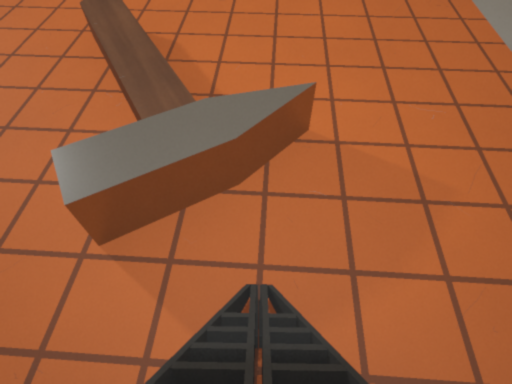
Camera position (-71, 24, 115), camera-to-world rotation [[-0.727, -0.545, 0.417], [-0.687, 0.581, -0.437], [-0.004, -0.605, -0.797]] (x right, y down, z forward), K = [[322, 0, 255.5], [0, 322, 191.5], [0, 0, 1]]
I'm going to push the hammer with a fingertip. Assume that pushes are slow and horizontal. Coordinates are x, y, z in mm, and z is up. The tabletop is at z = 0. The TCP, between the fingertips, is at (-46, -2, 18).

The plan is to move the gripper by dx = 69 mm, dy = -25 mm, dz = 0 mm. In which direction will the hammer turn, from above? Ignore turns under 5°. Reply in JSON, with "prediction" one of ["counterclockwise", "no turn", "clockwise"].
{"prediction": "no turn"}
